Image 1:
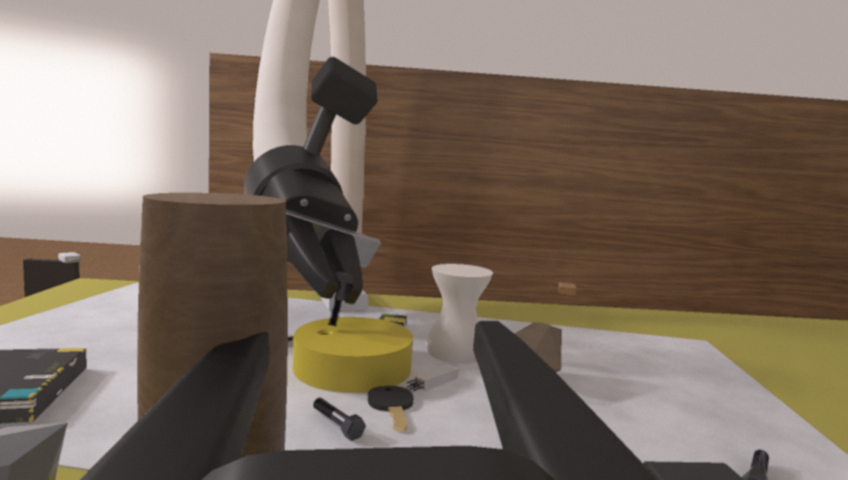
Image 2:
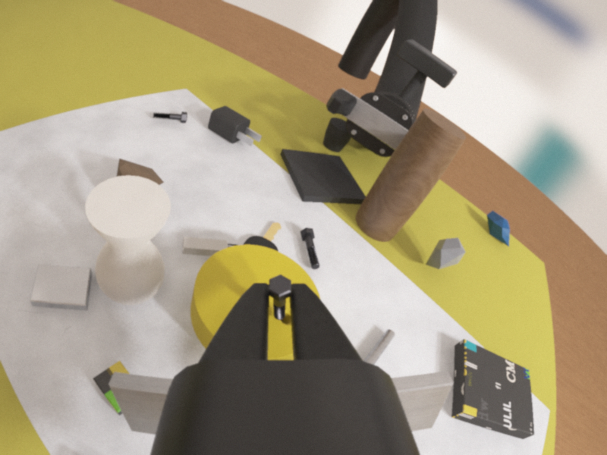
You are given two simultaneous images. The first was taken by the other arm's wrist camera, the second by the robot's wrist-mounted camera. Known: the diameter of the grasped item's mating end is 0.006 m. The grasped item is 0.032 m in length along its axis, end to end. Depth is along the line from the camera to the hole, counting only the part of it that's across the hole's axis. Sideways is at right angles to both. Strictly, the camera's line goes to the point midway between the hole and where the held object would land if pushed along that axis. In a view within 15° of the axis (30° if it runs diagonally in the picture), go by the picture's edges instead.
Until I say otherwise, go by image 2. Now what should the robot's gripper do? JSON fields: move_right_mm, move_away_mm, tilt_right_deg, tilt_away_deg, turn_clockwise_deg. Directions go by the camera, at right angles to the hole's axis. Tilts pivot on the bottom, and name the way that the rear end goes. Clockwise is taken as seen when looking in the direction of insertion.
{"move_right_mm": 3.8, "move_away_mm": 3.3, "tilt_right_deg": 11, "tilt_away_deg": 15, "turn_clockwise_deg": 0}
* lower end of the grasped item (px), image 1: [332, 325]
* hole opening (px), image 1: [324, 332]
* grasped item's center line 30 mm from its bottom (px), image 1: [344, 276]
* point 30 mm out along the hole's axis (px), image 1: [326, 282]
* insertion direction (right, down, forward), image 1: [-0.07, 0.99, 0.14]
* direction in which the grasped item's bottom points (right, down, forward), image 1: [-0.23, 0.96, -0.13]
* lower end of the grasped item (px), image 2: [279, 314]
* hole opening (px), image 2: [286, 317]
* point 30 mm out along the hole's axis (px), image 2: [308, 285]
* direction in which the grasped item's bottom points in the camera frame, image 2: [-0.09, 0.61, 0.79]
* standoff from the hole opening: 3.0 mm
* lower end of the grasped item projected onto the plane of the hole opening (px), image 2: [277, 317]
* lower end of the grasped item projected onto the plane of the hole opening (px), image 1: [331, 330]

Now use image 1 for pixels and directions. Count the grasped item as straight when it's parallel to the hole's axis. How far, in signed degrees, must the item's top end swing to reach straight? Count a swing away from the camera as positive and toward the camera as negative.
-14°
